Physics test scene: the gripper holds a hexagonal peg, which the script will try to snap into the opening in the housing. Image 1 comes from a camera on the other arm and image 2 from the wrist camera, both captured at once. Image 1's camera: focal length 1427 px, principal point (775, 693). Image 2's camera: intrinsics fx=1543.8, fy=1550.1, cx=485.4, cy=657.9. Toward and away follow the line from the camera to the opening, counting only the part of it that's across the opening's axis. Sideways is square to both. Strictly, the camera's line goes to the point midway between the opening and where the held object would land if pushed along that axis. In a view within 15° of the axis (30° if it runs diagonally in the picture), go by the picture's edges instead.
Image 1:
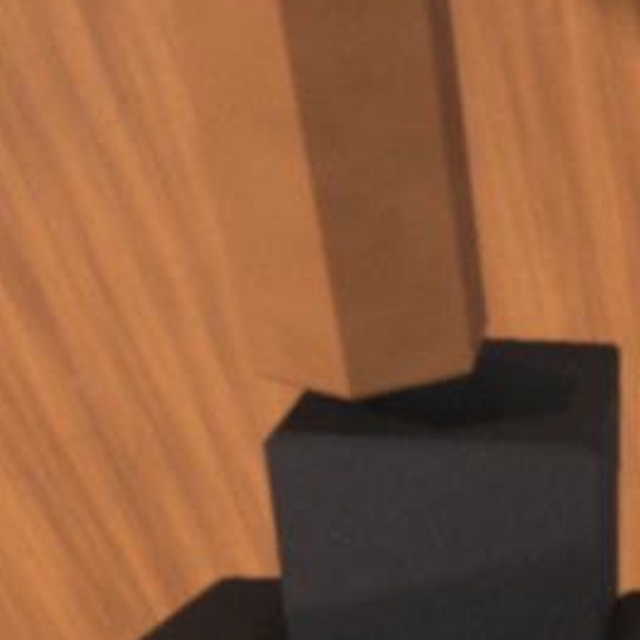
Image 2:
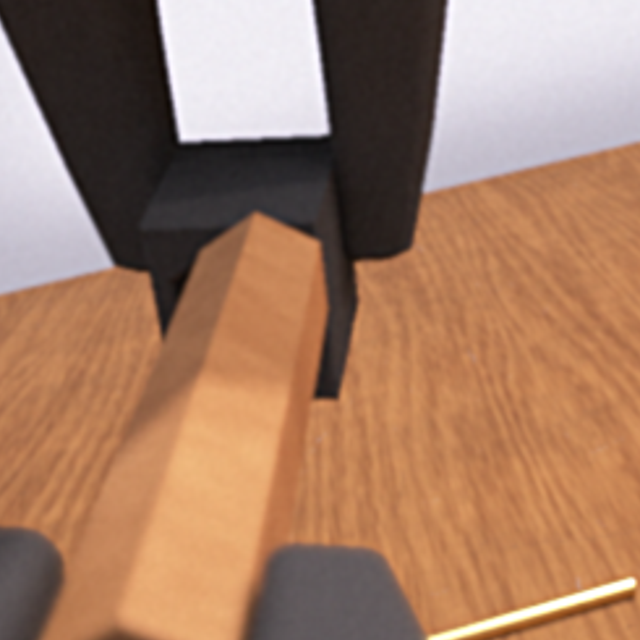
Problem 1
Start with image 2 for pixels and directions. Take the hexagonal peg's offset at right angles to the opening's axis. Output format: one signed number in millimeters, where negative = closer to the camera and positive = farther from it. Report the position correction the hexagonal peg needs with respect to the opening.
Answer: 6.0

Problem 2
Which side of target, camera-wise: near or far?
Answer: Near.

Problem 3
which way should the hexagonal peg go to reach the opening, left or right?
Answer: left

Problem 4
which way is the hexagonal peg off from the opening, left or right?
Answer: right

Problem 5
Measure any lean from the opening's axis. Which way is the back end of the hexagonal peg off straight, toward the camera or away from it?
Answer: Toward the camera, by 6°.

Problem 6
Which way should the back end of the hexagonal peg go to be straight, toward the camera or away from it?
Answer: Away from the camera, by 6°.

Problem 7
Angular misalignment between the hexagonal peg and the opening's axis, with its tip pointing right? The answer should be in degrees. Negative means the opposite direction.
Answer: -1

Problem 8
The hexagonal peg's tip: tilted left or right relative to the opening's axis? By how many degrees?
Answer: left, 1°
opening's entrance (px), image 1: (460, 383)
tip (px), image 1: (375, 353)
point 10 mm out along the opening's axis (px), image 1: (450, 196)
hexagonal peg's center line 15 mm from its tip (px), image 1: (322, 37)
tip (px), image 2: (265, 279)
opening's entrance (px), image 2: (242, 316)
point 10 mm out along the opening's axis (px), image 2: (225, 364)
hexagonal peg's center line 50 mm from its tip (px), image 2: (194, 527)
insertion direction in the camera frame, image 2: [0.02, -0.61, 0.79]
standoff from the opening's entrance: 3.0 mm
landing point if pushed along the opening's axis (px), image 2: (269, 265)
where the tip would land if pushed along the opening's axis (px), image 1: (380, 410)

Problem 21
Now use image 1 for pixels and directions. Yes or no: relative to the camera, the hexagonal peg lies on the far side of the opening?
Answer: No

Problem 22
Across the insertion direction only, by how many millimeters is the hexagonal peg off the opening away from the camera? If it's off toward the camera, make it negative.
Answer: -4.3 mm
